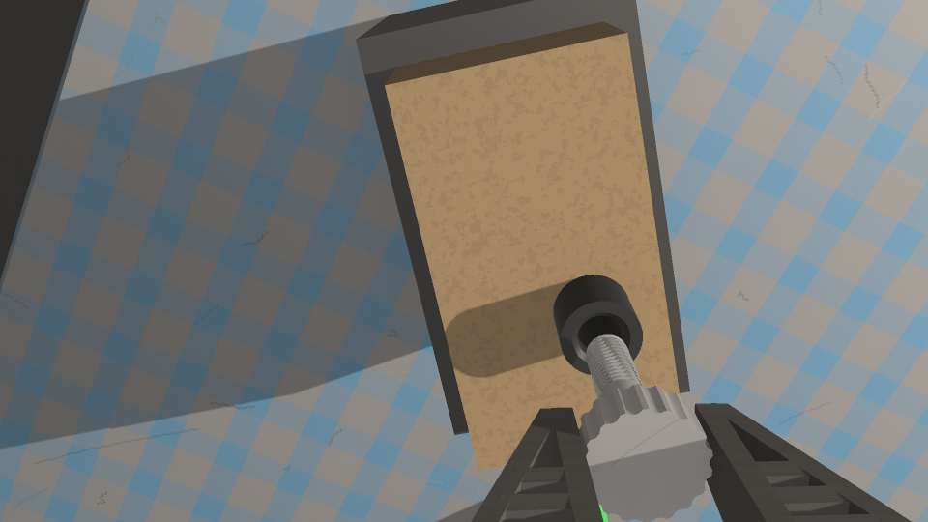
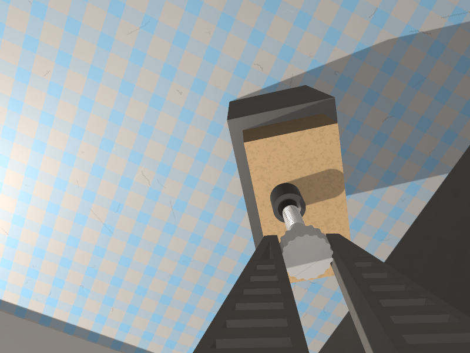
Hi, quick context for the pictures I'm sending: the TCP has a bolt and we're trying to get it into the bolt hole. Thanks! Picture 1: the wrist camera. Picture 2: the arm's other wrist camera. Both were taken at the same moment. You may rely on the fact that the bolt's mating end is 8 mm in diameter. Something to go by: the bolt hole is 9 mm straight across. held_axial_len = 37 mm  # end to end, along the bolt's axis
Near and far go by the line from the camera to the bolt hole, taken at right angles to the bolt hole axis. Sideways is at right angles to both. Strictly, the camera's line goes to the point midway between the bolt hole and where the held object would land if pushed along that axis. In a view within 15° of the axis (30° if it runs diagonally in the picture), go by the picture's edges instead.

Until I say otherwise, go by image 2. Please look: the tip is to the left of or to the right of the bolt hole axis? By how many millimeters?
0 mm
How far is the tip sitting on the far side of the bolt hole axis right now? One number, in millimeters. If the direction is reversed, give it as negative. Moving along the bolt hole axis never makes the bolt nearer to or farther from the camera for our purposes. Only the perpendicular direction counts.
0
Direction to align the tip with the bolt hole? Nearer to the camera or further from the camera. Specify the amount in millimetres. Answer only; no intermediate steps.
0 mm
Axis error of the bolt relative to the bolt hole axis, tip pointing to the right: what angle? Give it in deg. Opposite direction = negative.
0
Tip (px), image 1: [606, 352]
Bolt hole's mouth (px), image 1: [601, 339]
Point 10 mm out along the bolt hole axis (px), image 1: [609, 362]
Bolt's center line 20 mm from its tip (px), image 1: [625, 406]
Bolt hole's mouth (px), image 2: [289, 208]
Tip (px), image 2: [290, 212]
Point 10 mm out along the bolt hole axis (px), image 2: [292, 218]
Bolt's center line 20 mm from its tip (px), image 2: [298, 233]
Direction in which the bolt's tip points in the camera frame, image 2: [0.00, -0.34, 0.94]
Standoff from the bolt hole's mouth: 5 mm
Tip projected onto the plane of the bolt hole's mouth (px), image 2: [289, 207]
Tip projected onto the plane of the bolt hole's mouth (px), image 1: [602, 341]
